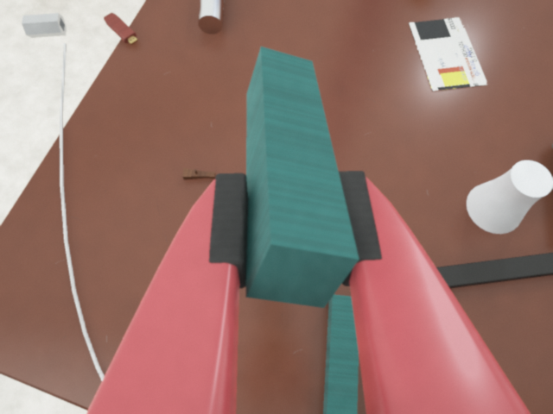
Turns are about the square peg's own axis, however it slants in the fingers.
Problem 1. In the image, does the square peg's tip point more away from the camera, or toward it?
Away
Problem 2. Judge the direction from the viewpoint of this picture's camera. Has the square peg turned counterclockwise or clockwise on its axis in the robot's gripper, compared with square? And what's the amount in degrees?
18° clockwise
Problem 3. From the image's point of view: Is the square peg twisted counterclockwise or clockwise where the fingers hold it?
Clockwise
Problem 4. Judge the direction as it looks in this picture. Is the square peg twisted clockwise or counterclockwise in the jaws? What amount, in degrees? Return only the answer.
18° clockwise
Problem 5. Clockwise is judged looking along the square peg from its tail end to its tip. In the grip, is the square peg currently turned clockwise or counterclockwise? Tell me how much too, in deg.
18° clockwise
